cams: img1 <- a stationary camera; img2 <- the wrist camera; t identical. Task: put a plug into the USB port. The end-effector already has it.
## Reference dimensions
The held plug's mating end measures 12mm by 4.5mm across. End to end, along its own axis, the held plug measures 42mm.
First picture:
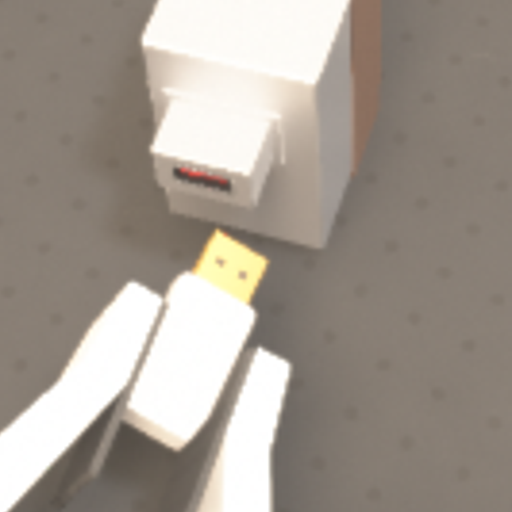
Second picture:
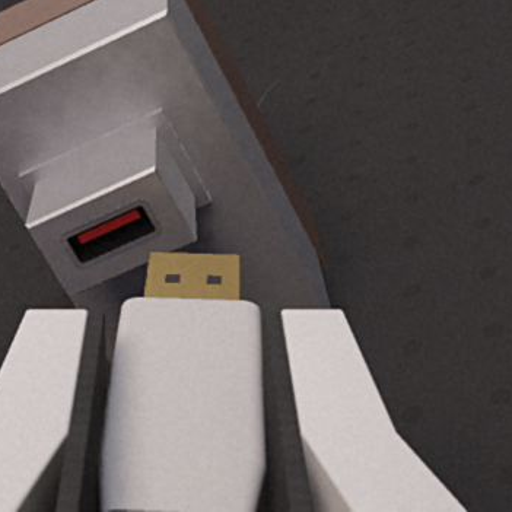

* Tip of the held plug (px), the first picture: x=238, y=249
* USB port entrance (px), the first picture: x=202, y=180
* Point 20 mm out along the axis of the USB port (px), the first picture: x=169, y=260
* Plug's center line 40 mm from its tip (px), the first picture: x=155, y=418
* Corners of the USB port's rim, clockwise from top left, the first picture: x=173, y=166, x=230, y=180, x=232, y=193, x=175, y=179
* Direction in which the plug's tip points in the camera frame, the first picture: [0.37, -0.76, 0.54]
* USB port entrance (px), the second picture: x=111, y=234
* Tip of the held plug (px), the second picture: x=195, y=267
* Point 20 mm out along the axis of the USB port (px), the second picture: x=103, y=321
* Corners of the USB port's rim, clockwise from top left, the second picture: x=65, y=238, x=141, y=204, x=157, y=230, x=81, y=264
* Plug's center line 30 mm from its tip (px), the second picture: x=183, y=441
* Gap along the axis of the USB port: 12 mm
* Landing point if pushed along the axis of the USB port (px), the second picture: x=192, y=219
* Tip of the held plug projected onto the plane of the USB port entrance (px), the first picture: x=257, y=201
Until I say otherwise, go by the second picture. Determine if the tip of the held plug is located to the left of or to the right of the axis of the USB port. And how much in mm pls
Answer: Right, 12 mm
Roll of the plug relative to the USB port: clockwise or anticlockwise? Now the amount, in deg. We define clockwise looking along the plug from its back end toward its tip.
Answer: Clockwise, 26°
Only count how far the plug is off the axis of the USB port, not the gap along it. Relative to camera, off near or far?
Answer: Near
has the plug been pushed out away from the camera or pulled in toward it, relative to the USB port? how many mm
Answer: pulled in toward the camera, 3 mm
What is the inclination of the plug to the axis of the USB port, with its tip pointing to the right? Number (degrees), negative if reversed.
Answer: 4
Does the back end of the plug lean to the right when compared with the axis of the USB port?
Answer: No
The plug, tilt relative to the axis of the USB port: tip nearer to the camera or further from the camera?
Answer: Nearer
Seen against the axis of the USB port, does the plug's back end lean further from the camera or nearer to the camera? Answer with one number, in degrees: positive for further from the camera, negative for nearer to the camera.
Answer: 2
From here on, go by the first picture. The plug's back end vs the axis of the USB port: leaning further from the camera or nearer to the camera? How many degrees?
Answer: Further, 1°
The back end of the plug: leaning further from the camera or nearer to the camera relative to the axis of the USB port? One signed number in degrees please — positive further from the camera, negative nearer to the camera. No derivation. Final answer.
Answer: 1
